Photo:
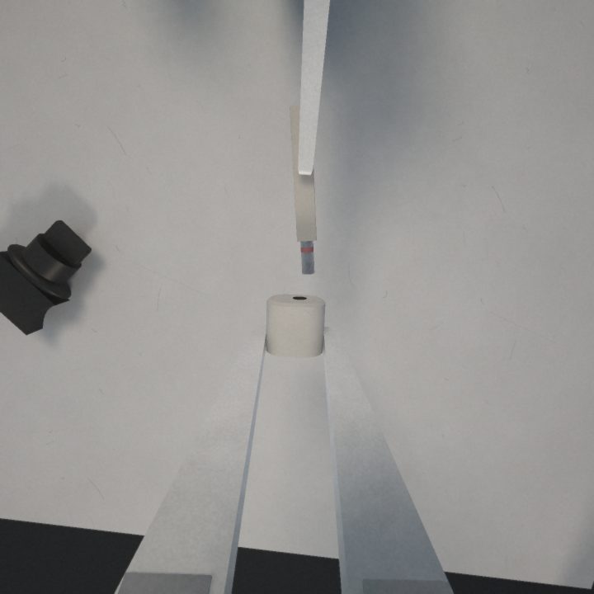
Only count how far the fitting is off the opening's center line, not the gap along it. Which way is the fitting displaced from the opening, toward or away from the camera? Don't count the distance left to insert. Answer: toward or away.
away
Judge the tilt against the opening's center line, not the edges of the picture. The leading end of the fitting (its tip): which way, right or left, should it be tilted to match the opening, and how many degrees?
Left, 5.0°
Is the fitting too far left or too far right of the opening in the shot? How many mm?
Right, 3.3 mm
